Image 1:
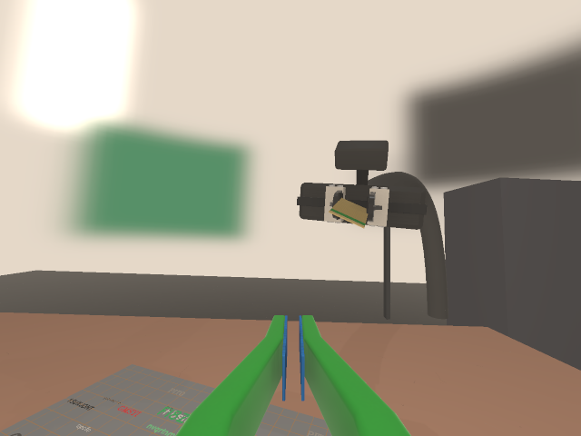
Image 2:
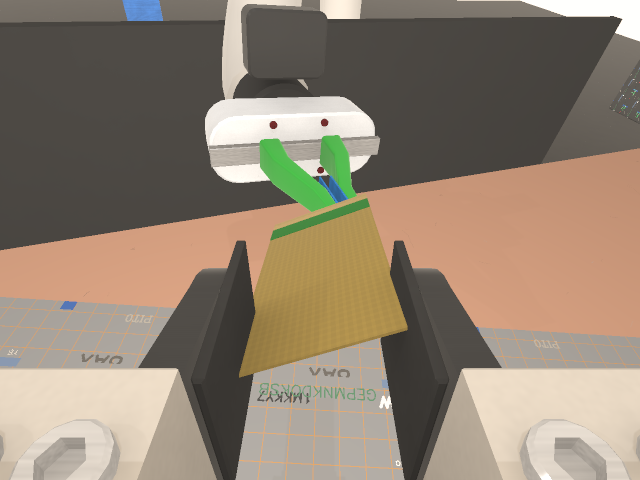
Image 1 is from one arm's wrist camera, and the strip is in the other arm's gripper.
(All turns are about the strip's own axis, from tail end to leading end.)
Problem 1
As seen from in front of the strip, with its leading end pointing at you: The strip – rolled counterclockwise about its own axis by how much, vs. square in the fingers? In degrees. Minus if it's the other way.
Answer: -20.6
